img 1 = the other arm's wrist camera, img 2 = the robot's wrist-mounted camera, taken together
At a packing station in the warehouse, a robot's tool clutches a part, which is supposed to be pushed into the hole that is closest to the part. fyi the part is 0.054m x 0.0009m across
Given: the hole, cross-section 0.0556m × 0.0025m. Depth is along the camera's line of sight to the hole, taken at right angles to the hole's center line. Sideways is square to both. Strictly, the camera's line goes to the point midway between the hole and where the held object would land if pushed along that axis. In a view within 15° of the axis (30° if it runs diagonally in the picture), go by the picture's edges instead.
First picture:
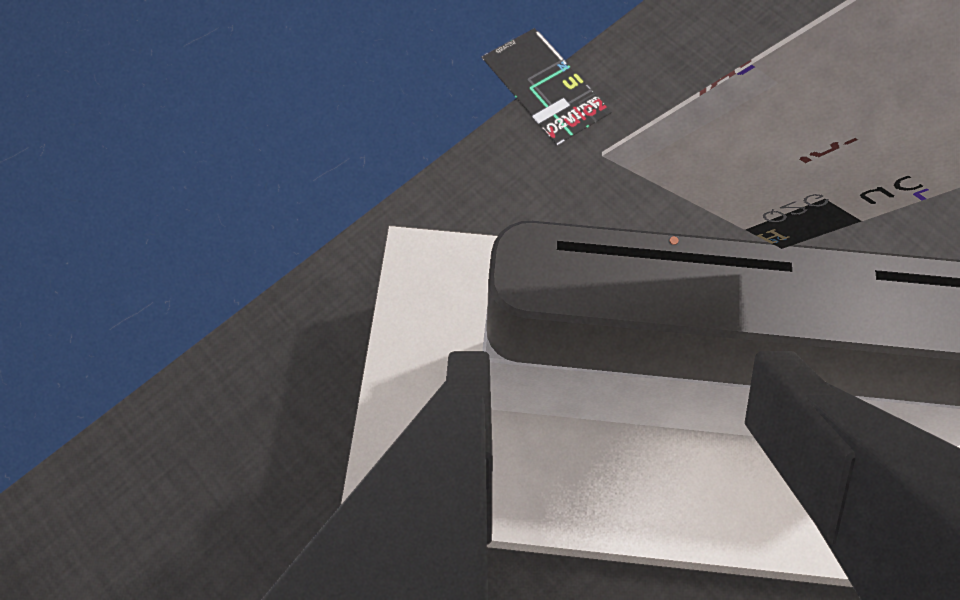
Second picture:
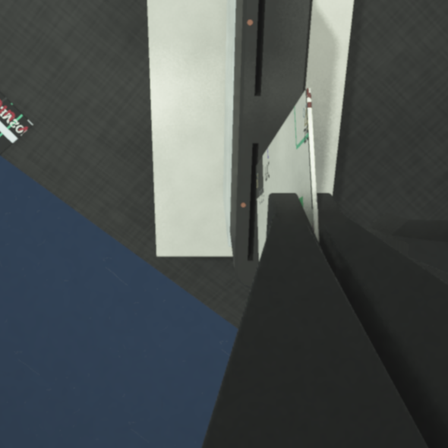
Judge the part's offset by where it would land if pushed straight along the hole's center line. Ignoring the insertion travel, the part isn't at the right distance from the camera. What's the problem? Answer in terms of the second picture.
It's too far from the camera.

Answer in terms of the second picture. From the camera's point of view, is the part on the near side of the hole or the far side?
The far side.

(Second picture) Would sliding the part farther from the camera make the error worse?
Yes

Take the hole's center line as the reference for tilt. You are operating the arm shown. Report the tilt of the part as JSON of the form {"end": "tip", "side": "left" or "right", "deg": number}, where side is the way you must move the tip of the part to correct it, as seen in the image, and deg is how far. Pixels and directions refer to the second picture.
{"end": "tip", "side": "right", "deg": 8}

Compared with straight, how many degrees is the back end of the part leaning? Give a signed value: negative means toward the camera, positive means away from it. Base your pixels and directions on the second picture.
-32°

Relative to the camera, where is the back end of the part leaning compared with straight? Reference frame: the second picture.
Toward the camera

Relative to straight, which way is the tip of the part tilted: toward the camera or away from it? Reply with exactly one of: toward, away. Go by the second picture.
away
